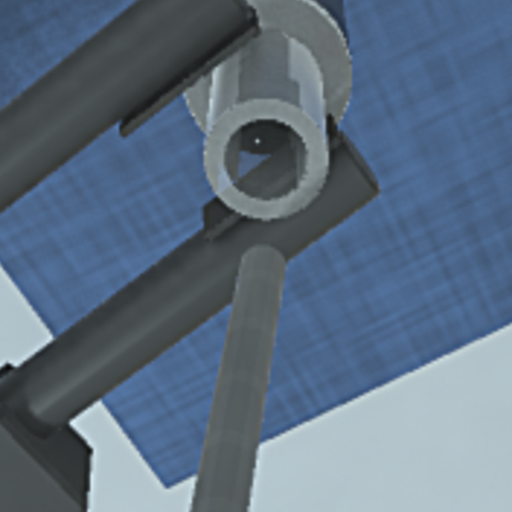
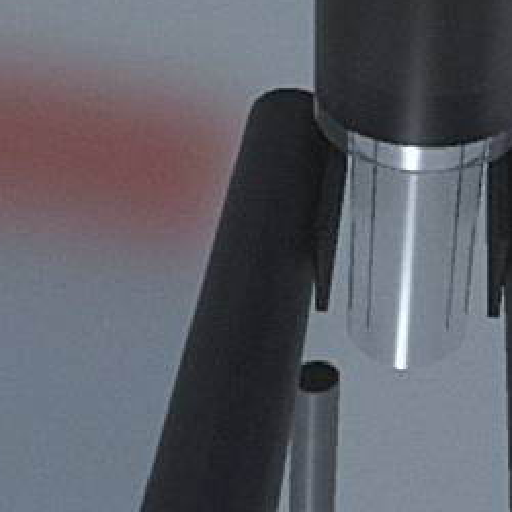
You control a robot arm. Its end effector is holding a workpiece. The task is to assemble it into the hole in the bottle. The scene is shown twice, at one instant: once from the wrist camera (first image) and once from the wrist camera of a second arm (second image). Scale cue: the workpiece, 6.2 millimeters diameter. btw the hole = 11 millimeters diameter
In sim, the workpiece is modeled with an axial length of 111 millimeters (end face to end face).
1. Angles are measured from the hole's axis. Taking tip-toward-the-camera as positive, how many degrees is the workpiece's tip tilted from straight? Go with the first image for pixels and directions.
4 degrees

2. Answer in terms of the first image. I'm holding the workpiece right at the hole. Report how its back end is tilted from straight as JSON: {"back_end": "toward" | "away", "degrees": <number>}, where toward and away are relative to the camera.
{"back_end": "away", "degrees": 4}
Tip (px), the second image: (316, 376)
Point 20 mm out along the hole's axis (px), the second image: (400, 425)
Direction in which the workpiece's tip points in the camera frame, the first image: [0.04, -0.60, 0.80]
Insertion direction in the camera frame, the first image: [-0.04, -0.55, 0.83]

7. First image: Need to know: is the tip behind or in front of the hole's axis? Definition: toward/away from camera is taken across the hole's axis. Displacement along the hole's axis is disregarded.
Behind

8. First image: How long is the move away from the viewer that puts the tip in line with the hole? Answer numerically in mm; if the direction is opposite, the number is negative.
-14.3
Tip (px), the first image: (263, 266)
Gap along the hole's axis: 1.3 mm
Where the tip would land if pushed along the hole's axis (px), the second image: (316, 369)
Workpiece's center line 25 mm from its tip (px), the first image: (246, 359)
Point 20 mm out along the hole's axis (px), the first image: (265, 217)
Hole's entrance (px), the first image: (266, 160)
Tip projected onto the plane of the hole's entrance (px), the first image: (263, 262)
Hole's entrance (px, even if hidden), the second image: (407, 322)
